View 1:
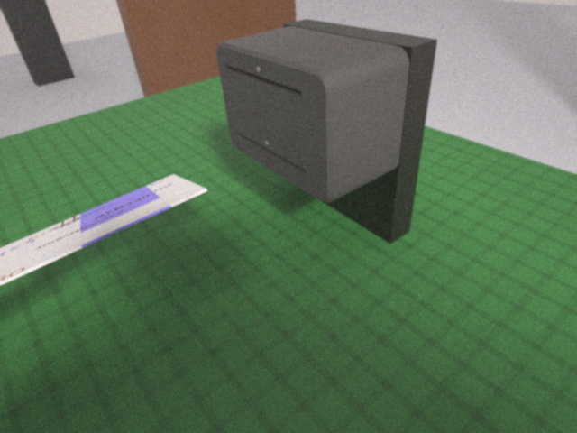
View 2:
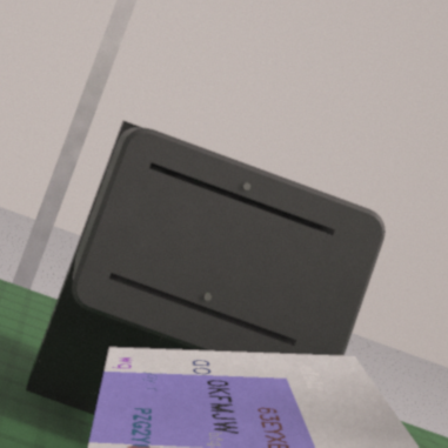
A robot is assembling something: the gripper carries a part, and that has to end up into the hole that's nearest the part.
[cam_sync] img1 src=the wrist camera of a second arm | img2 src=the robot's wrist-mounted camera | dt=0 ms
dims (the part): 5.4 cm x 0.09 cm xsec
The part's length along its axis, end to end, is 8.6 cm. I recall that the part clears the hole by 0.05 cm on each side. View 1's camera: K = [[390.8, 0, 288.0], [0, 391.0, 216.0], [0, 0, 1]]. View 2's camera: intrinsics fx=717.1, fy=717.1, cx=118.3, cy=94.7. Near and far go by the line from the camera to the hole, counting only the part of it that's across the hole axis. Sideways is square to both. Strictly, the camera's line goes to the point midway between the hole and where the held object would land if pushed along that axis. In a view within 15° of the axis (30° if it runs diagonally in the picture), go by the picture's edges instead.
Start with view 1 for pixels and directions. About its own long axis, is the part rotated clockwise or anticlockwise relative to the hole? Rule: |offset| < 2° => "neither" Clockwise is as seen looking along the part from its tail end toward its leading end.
anticlockwise
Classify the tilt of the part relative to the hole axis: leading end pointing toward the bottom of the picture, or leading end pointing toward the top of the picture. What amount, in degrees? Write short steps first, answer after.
Leading end at [188, 181]
50 mm back along its center line: [62, 236]
If it were straight, that would be at [58, 232]
The difference has a component of 5.0 px toward the bottom of the picture
At about 2.85 px/mm, that's 5.0 / 2.85 = 1.8 mm
Its tail end leans asin(1.8 / 50) = 2° that way, so its leading end points toward the top of the picture
=> up, 2°
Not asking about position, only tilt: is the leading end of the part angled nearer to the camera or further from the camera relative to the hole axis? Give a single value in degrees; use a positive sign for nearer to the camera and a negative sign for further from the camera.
6
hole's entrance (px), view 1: [267, 150]
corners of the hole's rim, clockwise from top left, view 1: [236, 131], [304, 169], [305, 173], [237, 134]
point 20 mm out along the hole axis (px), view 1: [229, 165]
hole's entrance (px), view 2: [203, 309]
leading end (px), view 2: [230, 353]
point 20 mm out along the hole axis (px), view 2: [215, 330]
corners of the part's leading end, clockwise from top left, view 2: [115, 347], [348, 355], [348, 359], [115, 351]
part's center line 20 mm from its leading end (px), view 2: [240, 391]
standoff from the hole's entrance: 39.6 mm
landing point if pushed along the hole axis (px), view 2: [203, 308]
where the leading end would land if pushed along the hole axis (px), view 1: [267, 149]
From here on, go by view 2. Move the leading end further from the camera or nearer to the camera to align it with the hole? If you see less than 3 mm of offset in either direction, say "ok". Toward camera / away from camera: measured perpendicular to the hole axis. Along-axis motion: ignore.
ok
